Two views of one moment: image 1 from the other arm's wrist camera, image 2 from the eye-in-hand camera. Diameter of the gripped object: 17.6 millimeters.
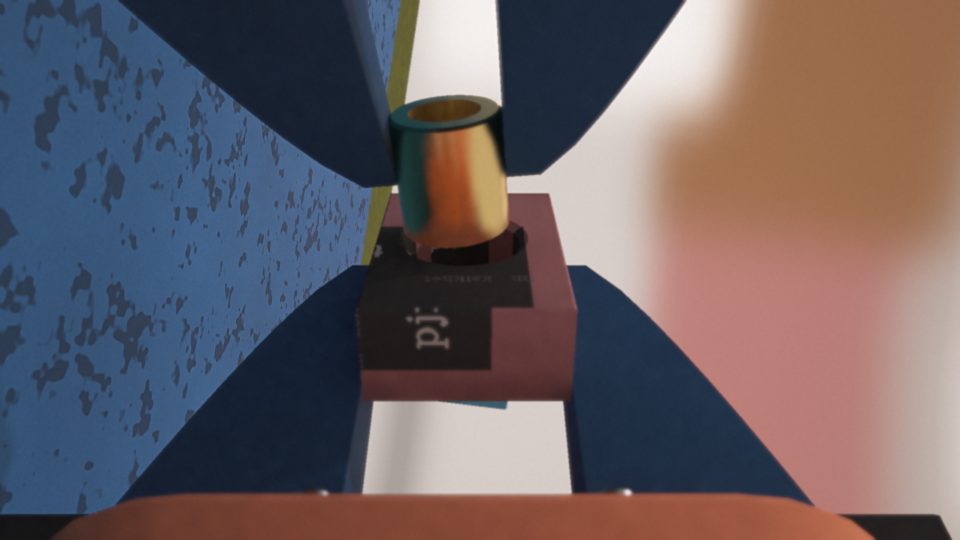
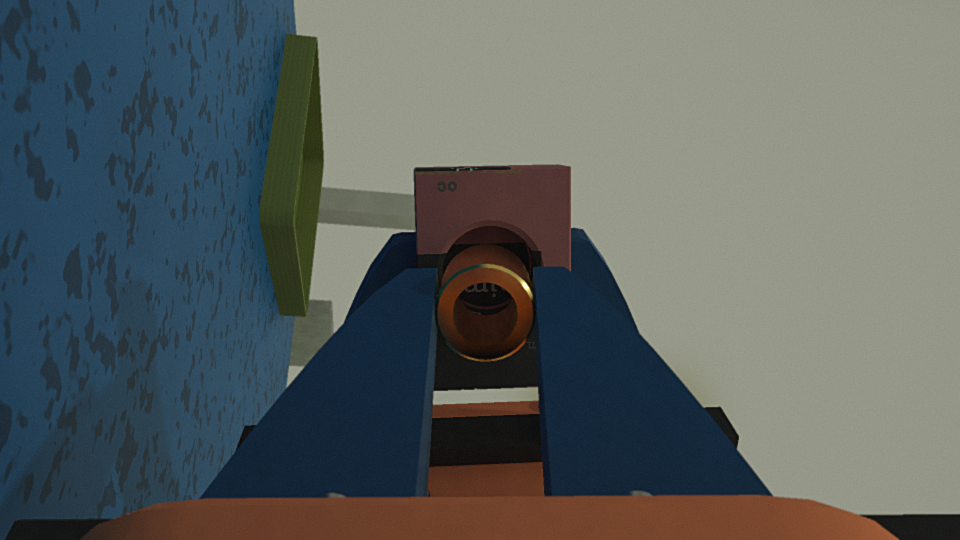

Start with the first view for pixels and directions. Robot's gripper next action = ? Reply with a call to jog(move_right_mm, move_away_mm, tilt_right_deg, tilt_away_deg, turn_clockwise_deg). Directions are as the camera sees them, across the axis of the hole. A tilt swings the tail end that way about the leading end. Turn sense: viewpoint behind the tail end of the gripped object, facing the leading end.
jog(1.2, 2.1, 5, 2, 0)
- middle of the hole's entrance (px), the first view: (463, 237)
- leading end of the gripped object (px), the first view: (456, 222)
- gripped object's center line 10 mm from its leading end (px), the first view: (450, 166)
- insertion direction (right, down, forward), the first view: [0.00, 0.89, 0.45]
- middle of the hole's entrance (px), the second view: (490, 274)
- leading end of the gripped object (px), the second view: (486, 287)
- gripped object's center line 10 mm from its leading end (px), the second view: (485, 300)
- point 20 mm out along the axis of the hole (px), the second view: (498, 294)
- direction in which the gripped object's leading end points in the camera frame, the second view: [0.02, -0.21, 0.98]
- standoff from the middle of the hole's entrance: 3.5 mm
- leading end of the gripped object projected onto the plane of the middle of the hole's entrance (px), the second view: (485, 284)
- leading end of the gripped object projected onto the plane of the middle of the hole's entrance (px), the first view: (456, 242)

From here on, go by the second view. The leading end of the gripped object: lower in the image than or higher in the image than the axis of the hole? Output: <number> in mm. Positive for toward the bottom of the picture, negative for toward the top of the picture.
2.1

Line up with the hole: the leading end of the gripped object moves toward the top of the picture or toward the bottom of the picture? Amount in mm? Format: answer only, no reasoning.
2.1 mm up
